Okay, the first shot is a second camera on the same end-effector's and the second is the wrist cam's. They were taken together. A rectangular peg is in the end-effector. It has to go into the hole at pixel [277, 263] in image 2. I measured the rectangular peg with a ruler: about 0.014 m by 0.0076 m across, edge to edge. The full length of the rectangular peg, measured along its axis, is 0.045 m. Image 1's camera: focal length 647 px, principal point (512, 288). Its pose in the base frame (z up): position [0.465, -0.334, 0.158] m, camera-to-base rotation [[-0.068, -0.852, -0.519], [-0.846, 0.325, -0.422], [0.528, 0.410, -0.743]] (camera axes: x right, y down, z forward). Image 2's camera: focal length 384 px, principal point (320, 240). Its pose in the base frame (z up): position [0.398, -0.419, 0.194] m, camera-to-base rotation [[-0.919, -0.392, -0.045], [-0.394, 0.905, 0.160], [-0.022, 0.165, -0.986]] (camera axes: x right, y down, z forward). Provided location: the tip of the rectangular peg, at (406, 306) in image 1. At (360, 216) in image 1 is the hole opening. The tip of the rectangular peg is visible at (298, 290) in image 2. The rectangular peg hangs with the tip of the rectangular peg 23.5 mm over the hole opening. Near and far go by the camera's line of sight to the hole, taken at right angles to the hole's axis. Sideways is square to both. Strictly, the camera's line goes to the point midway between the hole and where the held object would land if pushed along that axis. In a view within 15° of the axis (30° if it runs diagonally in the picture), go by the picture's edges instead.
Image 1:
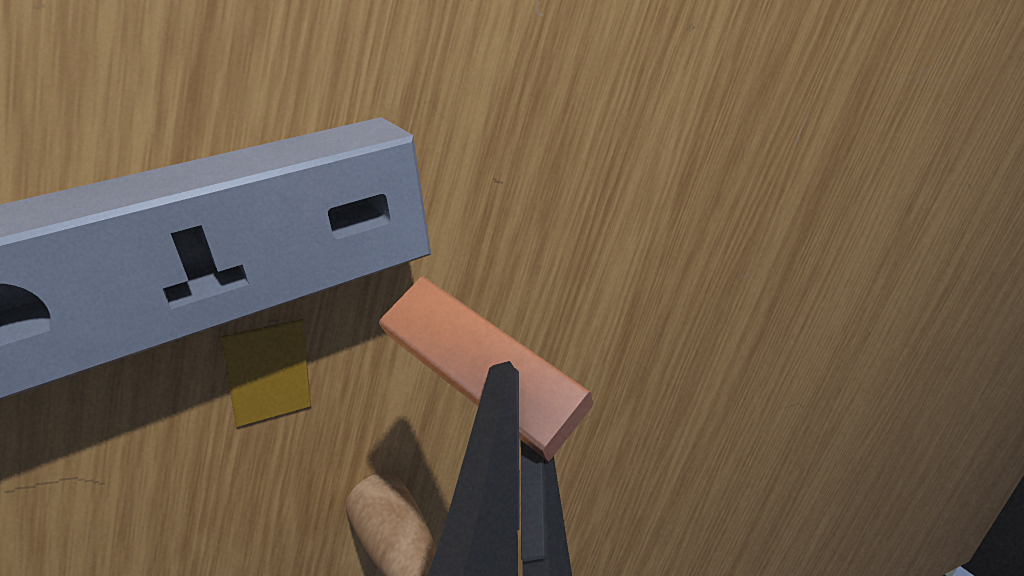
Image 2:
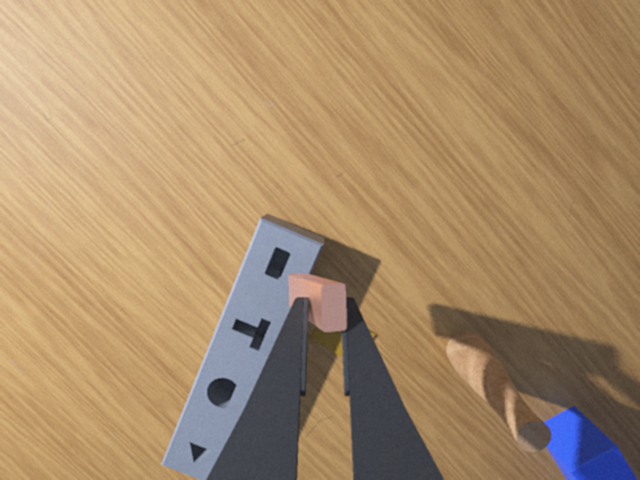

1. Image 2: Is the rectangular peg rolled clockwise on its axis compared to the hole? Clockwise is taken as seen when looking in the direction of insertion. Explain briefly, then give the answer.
Across its tip, its midline runs from (297, 273) to (298, 307)
Matched to the hole, that would run from (304, 274) to (291, 306)
So it's rolled about 23° counterclockwise
Answer: No
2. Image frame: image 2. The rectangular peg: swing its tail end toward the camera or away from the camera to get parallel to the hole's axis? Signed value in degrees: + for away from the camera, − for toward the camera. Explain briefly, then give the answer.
Tip at (298, 290)
30 mm back along its center line: (319, 300)
If it were straight, that would be at (290, 317)
The difference has a component of 24.1 px toward the camera
At about 2.9 px/mm, that's 24.1 / 2.9 = 8.3 mm
Its tail end leans asin(8.3 / 30) = 16° that way, so its tip points away from the camera
Answer: 16
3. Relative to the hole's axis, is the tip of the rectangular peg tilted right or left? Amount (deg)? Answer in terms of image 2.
Left, 13°
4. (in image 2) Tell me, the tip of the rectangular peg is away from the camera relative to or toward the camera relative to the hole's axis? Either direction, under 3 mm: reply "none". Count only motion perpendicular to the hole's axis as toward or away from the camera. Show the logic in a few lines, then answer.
Image 2: tip at (298, 290), hole at (277, 263)
Image 1: tip at (406, 306), hole at (360, 216)
Let g be the gap along the axis, d the offset away from image 2's camera, and s the offset to the right in image 2
s ≈ 12.7 mm
In image 2 it looks 5.3 mm out along the axis: 0.26 g + 0.96 d - 0.13 s = 5.3
In image 1 it looks 20.1 mm out along the axis: 0.47 g - 0.46 d + 0.75 s = 20.1
Solving: g = 23.4 mm, d = 0.9 mm
Answer: none
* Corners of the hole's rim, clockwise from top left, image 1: (326, 209), (385, 192), (391, 223), (334, 240)
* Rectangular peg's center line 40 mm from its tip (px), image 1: (550, 412)
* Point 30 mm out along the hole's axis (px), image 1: (413, 266)
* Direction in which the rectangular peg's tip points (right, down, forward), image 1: [-0.75, -0.48, 0.46]
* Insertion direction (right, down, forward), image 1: [-0.53, -0.41, 0.74]
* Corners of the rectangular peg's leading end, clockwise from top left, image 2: (288, 273), (306, 272), (307, 306), (289, 308)
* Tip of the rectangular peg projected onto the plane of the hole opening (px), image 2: (301, 275)
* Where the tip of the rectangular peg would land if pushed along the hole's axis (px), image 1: (367, 264)
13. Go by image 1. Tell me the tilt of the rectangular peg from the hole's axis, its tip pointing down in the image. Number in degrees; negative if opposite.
-11
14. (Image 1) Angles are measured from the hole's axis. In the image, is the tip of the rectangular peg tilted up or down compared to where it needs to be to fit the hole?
up
